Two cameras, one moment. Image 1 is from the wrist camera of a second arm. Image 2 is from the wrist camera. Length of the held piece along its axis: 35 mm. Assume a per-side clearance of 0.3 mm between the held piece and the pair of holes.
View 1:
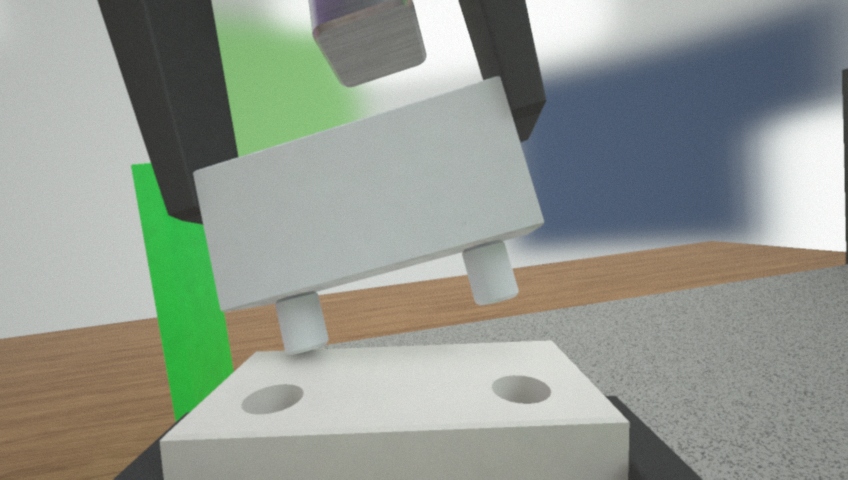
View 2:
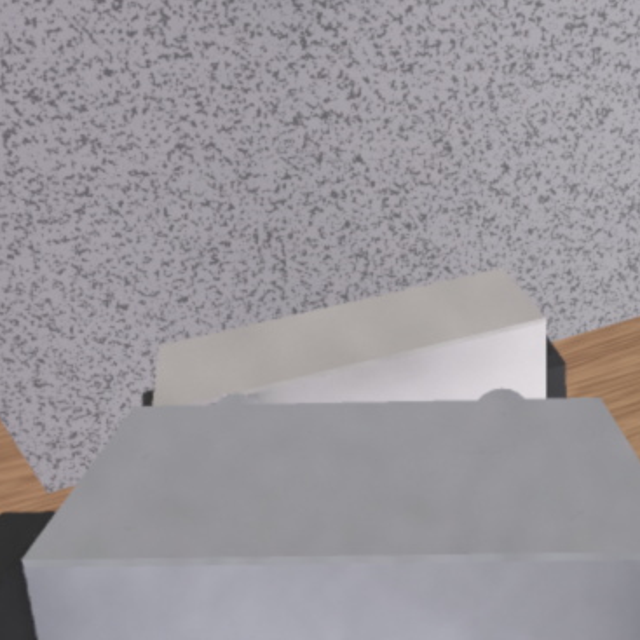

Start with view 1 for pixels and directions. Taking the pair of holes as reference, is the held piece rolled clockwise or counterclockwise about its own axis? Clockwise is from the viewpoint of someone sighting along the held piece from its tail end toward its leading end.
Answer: clockwise
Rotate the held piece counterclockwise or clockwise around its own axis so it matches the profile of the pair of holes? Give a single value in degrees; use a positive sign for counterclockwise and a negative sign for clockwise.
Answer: +6
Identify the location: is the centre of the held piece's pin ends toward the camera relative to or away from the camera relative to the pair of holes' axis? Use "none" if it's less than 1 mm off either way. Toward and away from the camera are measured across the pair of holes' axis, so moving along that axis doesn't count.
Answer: away
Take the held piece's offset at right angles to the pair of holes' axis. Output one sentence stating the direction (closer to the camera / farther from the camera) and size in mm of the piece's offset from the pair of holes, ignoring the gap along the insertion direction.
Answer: The piece is 14 mm farther from the camera.
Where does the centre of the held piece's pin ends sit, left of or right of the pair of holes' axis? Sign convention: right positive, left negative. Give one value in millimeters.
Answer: +1
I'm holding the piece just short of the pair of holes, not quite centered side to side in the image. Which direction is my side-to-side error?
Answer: Rightward.
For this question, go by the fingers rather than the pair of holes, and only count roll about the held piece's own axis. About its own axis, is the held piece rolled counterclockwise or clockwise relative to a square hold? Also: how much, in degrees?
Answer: 0°
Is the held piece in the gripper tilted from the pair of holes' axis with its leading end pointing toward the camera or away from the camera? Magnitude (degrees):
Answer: toward, 13°
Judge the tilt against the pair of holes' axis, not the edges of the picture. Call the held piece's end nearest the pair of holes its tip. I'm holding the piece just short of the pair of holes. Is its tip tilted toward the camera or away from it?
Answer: Toward the camera.
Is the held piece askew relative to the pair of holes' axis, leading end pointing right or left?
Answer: right
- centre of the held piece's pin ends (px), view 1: [400, 325]
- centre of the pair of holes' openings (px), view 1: [397, 393]
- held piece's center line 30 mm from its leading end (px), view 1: [359, 164]
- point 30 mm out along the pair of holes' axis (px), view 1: [388, 177]
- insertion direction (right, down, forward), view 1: [0.03, 0.99, 0.10]
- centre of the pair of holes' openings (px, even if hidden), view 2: [372, 460]
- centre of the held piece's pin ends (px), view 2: [369, 414]
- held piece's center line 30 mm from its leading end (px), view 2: [360, 592]
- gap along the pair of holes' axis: 5 mm
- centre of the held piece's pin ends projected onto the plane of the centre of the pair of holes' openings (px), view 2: [361, 389]
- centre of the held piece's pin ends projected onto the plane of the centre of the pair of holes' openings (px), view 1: [401, 354]
